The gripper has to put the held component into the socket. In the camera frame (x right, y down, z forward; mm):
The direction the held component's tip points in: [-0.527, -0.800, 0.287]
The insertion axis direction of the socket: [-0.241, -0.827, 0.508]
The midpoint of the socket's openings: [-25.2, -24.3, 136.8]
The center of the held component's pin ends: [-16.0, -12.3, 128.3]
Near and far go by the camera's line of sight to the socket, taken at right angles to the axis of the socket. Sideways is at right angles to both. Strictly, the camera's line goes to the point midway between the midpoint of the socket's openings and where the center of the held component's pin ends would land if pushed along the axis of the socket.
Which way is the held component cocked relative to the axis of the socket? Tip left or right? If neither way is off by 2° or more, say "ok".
left
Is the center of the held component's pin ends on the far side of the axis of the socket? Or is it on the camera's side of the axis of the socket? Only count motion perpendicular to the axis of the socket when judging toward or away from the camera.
camera's side
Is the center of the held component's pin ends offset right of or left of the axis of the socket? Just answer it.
right
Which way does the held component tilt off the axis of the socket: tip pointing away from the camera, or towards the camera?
towards
